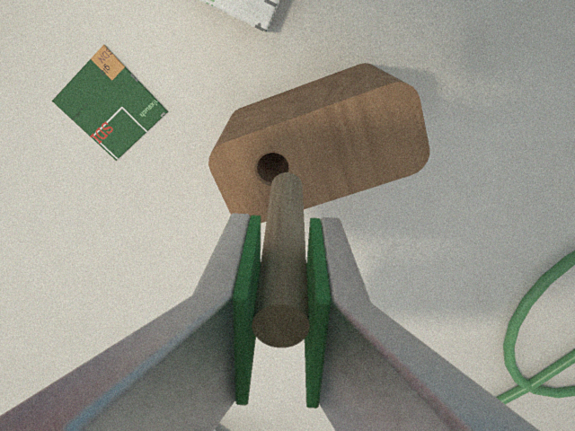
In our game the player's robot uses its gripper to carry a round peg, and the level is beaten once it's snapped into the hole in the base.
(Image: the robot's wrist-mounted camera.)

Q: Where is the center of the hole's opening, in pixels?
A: [273, 168]
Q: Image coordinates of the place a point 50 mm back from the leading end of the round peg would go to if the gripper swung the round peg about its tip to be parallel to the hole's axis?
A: [288, 279]
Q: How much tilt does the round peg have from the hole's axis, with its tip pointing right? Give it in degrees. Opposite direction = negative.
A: 1
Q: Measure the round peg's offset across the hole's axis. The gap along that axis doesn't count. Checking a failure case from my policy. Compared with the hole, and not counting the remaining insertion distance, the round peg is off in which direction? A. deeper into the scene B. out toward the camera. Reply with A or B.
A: A
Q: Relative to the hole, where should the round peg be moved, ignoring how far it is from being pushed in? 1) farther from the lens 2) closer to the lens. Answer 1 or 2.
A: 2
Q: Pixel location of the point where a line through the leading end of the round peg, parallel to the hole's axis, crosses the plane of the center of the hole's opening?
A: [286, 173]
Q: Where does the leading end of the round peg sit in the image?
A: [286, 187]
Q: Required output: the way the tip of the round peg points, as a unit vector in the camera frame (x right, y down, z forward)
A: [0.02, -0.45, 0.89]
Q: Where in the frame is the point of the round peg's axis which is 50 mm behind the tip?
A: [282, 279]
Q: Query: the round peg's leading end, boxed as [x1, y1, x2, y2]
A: [271, 172, 302, 201]
